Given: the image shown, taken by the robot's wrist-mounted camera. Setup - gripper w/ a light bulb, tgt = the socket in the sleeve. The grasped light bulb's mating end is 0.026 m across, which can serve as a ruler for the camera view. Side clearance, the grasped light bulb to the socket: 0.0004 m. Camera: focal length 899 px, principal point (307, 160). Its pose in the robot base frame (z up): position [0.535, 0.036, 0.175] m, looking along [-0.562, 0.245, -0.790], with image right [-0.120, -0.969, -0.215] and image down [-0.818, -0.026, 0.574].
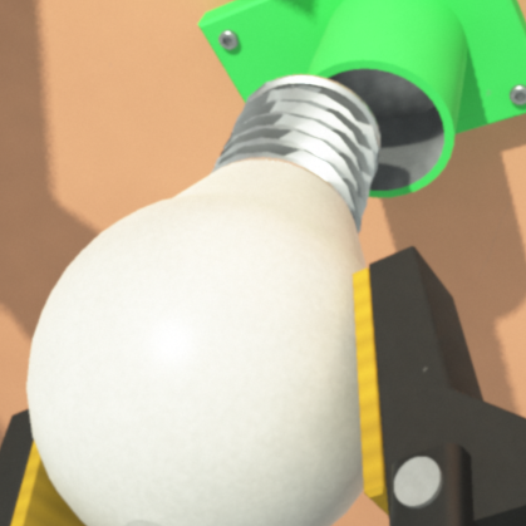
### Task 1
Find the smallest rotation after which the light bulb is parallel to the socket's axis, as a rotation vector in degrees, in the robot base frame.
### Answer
[1, 1, 0]
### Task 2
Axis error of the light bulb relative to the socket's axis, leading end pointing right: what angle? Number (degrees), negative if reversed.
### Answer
0
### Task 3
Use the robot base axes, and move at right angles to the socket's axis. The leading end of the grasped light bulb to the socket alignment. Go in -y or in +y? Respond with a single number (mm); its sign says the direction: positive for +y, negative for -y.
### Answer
-9.3
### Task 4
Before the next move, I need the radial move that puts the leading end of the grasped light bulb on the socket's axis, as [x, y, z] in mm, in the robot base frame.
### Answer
[-3.9, -9.3, 0.0]
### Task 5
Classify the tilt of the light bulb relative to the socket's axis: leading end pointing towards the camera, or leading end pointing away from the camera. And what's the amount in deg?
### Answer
towards, 1 deg
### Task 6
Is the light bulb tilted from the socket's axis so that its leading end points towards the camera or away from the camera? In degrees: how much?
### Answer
towards, 1 deg
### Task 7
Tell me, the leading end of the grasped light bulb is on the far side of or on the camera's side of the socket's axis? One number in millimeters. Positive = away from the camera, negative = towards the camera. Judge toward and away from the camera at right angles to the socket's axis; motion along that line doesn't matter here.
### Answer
-0.3
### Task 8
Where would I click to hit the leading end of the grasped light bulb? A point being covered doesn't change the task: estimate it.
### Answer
(311, 133)
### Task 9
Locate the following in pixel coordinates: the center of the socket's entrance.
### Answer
(371, 132)
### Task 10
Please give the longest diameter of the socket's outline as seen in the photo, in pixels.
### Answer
146 px
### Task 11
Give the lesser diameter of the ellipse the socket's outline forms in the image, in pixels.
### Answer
120 px
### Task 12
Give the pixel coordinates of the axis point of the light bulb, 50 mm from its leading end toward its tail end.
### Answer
(228, 343)
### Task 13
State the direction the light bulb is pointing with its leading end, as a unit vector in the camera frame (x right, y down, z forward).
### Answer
[0.23, -0.59, 0.78]
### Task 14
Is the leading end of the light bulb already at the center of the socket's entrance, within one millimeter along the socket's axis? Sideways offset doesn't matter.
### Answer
no
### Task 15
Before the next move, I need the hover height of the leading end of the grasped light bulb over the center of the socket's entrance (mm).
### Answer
6.4 mm
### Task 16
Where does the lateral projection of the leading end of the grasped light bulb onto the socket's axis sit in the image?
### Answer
(365, 152)
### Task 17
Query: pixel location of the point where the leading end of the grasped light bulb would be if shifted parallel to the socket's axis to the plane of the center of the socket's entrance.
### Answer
(319, 113)
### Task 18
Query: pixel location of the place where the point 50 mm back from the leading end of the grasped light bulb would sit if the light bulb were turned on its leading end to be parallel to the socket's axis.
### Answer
(232, 340)
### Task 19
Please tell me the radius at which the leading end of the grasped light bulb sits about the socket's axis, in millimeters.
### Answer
10.1 mm
